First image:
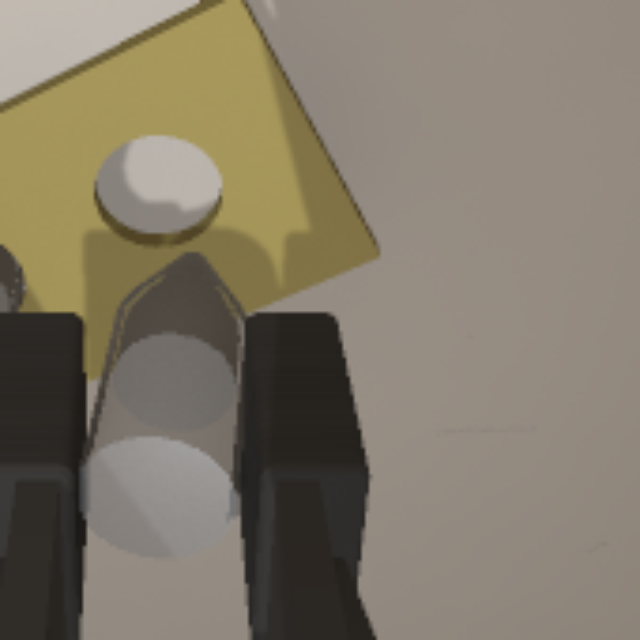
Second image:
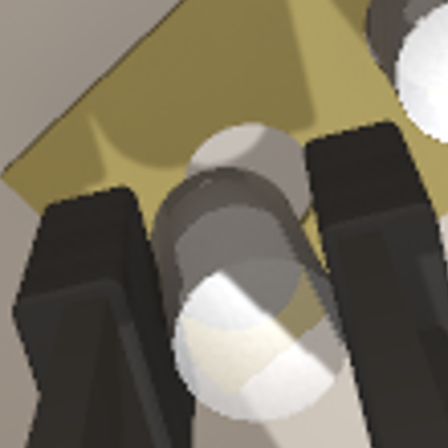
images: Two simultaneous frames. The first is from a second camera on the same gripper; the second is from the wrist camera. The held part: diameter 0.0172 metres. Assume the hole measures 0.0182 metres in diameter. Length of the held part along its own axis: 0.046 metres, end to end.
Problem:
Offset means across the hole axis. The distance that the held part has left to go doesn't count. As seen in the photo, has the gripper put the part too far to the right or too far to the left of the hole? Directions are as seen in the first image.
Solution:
It has put it too far to the right.

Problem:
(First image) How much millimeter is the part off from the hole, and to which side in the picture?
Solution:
4.8 mm to the right

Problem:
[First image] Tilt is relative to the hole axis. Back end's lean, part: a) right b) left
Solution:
b

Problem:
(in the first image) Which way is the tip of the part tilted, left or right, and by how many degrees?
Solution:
Right, 5 degrees

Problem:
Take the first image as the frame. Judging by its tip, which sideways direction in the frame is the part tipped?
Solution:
Right

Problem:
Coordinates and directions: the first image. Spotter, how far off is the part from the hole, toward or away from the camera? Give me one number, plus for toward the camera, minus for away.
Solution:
-4.4 mm

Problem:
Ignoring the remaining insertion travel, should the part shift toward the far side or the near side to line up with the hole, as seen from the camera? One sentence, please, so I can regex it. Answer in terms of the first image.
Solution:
It should shift toward the near side.
